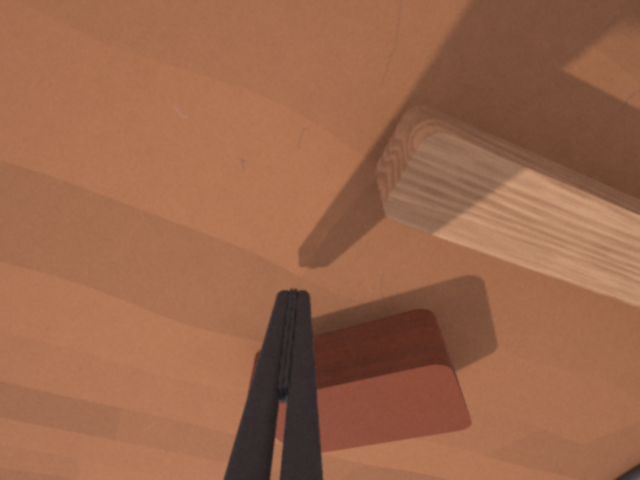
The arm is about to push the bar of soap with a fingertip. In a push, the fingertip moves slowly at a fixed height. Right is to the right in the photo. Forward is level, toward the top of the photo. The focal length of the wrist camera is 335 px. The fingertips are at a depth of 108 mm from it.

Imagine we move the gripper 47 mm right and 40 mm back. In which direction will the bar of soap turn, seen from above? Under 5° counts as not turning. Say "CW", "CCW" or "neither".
CW

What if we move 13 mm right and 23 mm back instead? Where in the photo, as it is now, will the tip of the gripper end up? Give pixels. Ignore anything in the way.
(333, 340)

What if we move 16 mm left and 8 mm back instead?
(248, 313)

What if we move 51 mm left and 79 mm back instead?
(193, 411)
